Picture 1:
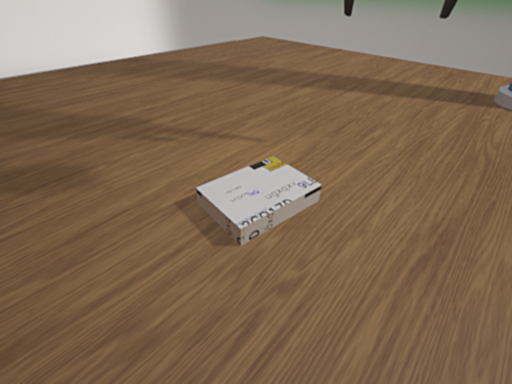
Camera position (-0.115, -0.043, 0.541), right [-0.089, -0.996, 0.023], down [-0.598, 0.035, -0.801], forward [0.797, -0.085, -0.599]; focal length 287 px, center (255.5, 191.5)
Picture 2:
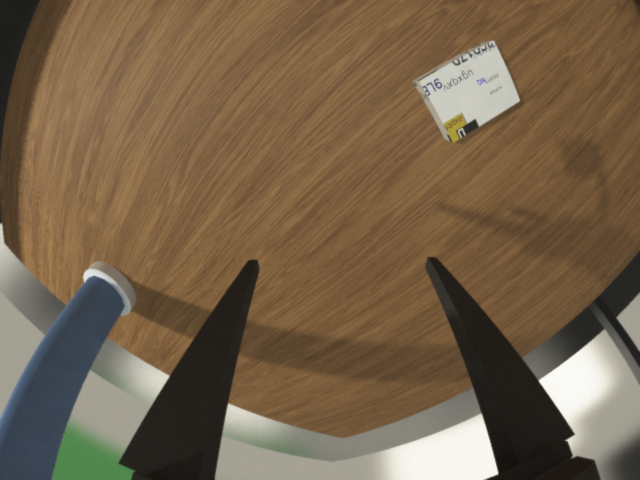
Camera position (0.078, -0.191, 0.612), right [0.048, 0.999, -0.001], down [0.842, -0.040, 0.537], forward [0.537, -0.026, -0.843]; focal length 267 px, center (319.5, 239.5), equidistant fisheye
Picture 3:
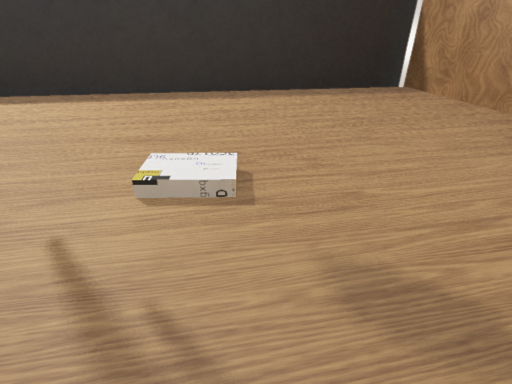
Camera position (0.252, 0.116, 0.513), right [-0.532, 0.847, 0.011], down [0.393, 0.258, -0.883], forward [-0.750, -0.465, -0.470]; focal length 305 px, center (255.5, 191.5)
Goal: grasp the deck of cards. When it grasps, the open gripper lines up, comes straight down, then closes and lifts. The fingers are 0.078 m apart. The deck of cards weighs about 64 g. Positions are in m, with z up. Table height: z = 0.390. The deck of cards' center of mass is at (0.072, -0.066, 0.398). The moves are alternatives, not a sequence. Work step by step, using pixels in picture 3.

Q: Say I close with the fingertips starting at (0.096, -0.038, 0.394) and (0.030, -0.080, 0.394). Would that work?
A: Open fingertips: (195, 197) and (208, 160)
Their height above the table: 0.004 m
Way in: clear.
The fingers overlap it by 0.013 m from their tips.
Width at the pads: 0.058 m
Once gripped, the pads press on it head-on.
Weight: about 64 g
Center of mass: (190, 173), 0.010 m horizontally from the middle of where it's gripped
The pads can hold that.
Answer: Yes.

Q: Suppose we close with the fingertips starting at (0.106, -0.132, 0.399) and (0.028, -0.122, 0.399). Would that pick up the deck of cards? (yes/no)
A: Open fingertips: (110, 169) and (179, 147)
Their height above the table: 0.009 m
Way in: clear.
Between the pads: nothing. They close 0.007 m to the side of it.
Answer: no

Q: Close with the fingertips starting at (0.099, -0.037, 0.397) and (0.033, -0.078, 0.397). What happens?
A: Open fingertips: (194, 196) and (208, 159)
Their height above the table: 0.007 m
Way in: clear.
The fingers overlap it by 0.010 m from their tips.
Width at the pads: 0.058 m
Once gripped, the pads press on it head-on.
Weight: about 64 g
Center of mass: (190, 173), 0.010 m horizontally from the middle of where it's gripped
The pads can hold that.
Answer: It's held firmly, and lifts cleanly.

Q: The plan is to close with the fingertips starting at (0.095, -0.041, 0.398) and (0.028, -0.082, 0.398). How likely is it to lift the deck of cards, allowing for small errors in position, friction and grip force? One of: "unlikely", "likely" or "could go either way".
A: Open fingertips: (193, 190) and (207, 155)
Their height above the table: 0.008 m
Way in: clear.
The fingers overlap it by 0.008 m from their tips.
Width at the pads: 0.058 m
Once gripped, the pads press on it head-on.
Weight: about 64 g
Center of mass: (190, 173), 0.009 m horizontally from the middle of where it's gripped
The pads can hold that.
Answer: likely
